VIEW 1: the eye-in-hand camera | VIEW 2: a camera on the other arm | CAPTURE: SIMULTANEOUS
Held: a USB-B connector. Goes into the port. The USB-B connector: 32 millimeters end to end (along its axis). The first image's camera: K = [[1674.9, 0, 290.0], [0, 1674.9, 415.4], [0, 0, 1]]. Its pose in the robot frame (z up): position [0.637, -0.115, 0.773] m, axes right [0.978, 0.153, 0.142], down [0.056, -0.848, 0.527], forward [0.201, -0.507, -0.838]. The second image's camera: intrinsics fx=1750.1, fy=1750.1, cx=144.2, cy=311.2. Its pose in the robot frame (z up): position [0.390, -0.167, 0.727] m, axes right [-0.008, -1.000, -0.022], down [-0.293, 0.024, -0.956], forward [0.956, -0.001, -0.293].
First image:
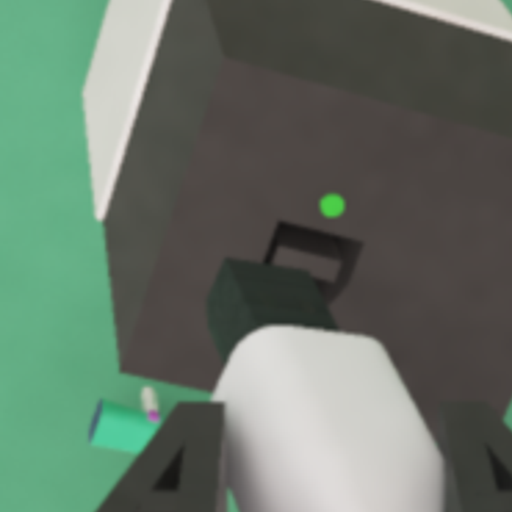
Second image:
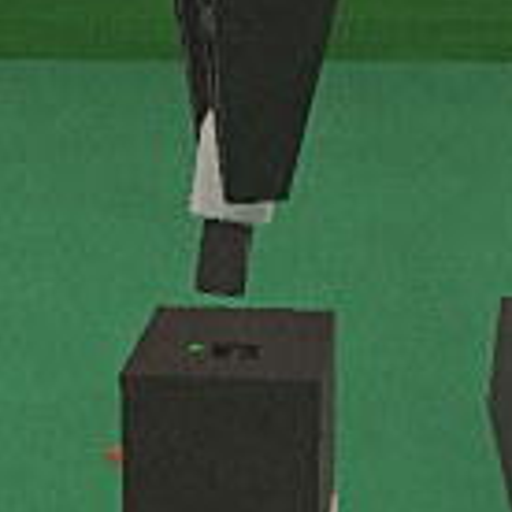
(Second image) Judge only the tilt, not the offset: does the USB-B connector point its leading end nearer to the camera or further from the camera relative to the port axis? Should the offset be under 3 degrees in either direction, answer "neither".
Nearer

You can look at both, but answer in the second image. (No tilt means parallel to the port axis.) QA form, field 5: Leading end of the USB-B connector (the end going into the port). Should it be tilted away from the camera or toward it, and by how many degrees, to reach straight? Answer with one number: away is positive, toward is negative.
12.0°

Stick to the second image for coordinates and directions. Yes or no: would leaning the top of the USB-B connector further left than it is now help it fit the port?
yes

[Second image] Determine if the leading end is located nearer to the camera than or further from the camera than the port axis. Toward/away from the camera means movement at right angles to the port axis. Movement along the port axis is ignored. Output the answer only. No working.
Nearer

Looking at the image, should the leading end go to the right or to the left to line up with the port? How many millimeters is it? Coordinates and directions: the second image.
Right, 2.6 mm

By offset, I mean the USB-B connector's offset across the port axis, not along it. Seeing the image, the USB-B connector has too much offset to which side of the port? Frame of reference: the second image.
The left
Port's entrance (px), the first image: (307, 268)
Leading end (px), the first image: (250, 295)
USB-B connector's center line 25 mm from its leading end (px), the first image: (346, 497)
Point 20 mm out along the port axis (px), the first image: (343, 376)
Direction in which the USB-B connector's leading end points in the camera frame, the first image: [-0.30, -0.66, 0.69]
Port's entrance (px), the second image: (235, 350)
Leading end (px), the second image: (219, 293)
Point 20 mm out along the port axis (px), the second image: (234, 235)
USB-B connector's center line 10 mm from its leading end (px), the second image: (228, 232)
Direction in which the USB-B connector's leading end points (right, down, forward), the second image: [-0.14, 0.99, 0.09]
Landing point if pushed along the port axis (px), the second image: (220, 365)
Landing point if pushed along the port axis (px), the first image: (234, 232)

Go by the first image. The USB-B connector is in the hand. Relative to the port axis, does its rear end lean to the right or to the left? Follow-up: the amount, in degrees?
Right, 6.6 degrees

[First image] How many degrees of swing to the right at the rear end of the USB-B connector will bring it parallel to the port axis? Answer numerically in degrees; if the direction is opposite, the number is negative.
-6.6
